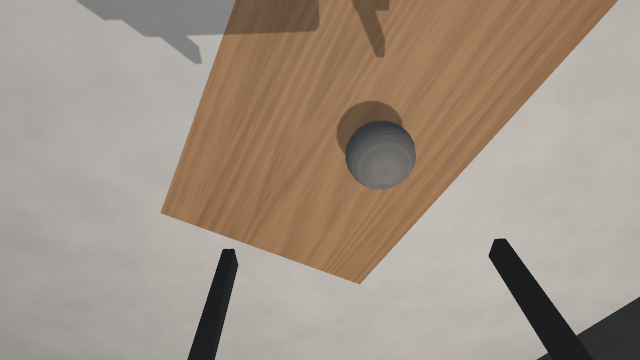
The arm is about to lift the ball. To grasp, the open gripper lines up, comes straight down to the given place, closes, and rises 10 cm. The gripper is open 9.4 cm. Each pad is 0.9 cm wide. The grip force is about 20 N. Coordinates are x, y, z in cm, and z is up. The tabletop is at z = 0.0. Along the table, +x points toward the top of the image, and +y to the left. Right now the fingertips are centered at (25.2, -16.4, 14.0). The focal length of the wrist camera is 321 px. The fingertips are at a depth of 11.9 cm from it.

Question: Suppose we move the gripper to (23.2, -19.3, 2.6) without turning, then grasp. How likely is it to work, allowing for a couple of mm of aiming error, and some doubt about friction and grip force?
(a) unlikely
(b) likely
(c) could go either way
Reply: b

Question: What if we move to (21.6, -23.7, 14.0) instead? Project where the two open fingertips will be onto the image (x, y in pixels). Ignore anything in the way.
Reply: (416, 310) and (631, 302)

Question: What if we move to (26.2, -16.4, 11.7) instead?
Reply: (244, 196) and (471, 188)

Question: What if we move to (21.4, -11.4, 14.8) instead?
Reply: (121, 338) and (351, 329)

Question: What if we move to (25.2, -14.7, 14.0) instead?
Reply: (190, 256) and (443, 246)
